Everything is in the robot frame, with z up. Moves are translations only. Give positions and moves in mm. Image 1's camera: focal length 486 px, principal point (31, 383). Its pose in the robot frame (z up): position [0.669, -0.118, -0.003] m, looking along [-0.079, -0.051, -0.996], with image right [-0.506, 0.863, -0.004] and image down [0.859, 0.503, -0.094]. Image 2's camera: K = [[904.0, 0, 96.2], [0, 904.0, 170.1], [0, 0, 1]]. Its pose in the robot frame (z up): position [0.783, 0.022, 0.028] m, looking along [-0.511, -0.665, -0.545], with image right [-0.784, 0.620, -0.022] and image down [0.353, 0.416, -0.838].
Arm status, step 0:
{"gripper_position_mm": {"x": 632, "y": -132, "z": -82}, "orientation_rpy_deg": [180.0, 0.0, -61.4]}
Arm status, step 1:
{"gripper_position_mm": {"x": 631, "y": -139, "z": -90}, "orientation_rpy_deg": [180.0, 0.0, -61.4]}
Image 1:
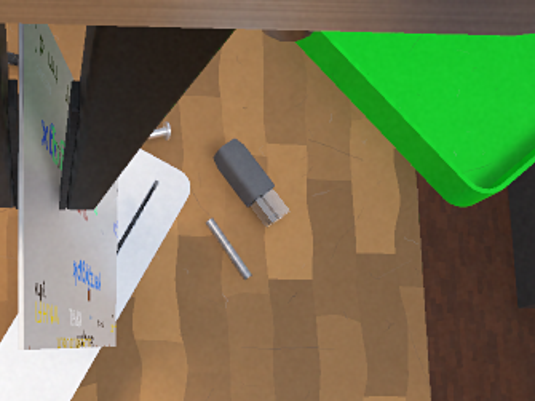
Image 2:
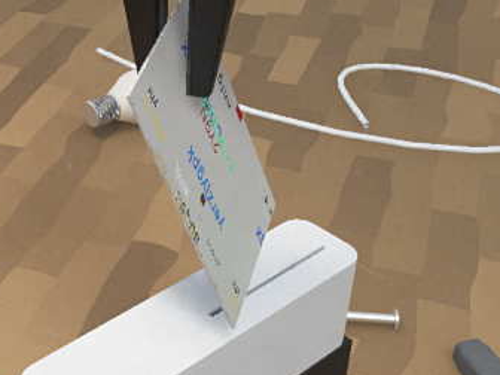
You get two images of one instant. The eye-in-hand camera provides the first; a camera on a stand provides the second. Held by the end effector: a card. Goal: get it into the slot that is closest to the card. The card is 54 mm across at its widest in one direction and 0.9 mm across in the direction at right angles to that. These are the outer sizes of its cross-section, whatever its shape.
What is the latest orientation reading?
[180.0, 0.0, -61.4]
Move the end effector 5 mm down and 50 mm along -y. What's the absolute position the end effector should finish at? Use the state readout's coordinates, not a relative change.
{"x": 631, "y": -189, "z": -95}
